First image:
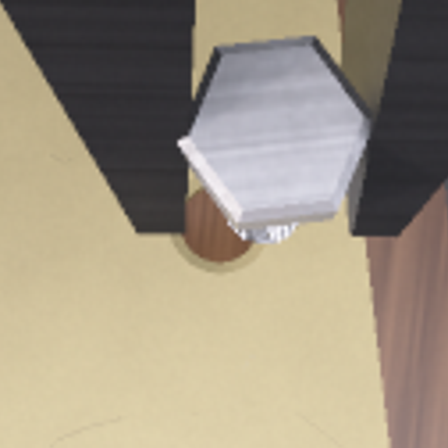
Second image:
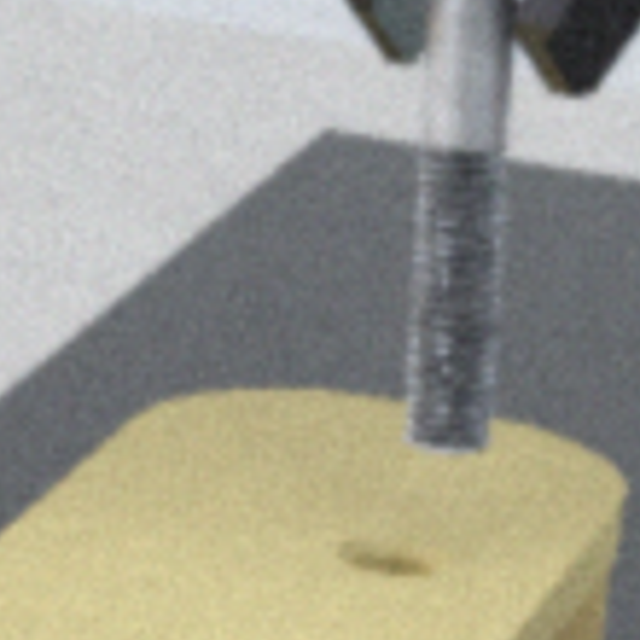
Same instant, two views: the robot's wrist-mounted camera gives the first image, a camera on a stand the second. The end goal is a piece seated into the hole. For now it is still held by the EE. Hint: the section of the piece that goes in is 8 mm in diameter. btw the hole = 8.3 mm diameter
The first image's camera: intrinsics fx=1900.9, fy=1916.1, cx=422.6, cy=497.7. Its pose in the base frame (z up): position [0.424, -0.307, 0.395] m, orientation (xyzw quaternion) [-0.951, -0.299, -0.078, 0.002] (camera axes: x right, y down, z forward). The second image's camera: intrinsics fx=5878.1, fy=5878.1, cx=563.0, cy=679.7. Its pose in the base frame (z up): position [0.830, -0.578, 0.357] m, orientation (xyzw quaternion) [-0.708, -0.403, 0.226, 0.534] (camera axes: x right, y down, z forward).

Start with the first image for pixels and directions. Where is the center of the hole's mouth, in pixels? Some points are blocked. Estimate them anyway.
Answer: (219, 222)
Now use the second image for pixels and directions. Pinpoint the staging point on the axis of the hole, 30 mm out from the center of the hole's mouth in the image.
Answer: (426, 235)
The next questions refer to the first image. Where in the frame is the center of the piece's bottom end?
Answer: (263, 204)
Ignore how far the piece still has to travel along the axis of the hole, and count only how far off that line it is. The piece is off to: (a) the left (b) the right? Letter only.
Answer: b
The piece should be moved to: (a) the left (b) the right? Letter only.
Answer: a
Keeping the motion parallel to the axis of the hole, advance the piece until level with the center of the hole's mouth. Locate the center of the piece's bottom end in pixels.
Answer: (256, 216)
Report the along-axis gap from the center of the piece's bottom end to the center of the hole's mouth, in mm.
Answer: 11
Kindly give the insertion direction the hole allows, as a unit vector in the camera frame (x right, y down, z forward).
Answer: [-0.15, -0.04, 0.99]
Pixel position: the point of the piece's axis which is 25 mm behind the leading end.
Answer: (268, 175)
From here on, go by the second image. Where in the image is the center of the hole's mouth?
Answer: (392, 556)
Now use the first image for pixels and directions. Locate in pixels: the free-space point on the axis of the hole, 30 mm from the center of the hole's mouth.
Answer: (234, 188)
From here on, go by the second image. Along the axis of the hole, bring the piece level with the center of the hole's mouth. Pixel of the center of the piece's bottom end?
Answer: (434, 563)
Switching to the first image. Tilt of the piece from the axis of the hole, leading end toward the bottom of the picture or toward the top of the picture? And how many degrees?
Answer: 0.6° up
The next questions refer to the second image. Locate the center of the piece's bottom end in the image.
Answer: (447, 443)
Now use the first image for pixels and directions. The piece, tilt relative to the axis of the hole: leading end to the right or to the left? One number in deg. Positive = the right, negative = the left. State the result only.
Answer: 2.8
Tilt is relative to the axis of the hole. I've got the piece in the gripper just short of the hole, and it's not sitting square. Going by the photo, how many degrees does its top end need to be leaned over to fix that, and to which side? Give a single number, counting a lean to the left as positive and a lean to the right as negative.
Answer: -2.8°
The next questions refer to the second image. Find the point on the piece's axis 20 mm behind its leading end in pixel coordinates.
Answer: (459, 226)
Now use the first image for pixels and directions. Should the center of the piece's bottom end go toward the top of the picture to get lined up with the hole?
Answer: No
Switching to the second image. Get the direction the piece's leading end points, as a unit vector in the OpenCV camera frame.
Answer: [-0.06, 0.94, 0.32]
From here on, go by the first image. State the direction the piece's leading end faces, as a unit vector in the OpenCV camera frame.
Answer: [-0.10, -0.05, 0.99]
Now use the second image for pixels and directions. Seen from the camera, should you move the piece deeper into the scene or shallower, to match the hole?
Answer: Deeper
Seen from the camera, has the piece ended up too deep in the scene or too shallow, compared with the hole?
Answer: Too shallow
